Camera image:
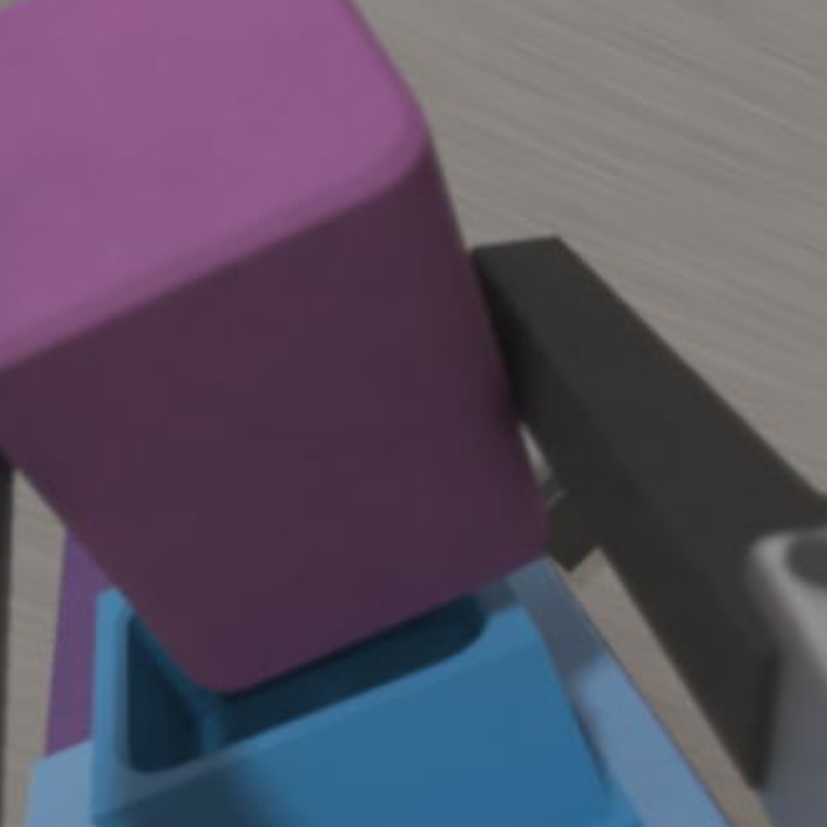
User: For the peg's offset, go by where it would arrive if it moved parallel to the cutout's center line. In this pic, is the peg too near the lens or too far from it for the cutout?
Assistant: Too near
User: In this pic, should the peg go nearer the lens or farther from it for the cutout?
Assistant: Farther
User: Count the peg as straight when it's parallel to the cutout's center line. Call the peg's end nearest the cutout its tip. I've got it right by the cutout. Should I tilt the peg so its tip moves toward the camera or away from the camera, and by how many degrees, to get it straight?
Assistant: Tip toward the camera, 32°
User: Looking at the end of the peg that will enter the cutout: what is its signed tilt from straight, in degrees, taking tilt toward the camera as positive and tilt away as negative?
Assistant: -32°
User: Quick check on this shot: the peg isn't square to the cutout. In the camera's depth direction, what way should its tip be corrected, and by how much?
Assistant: Toward the camera, 32°
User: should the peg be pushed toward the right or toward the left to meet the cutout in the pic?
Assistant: toward the left
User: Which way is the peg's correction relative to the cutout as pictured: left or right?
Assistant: Left
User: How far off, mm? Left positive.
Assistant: -9.1 mm
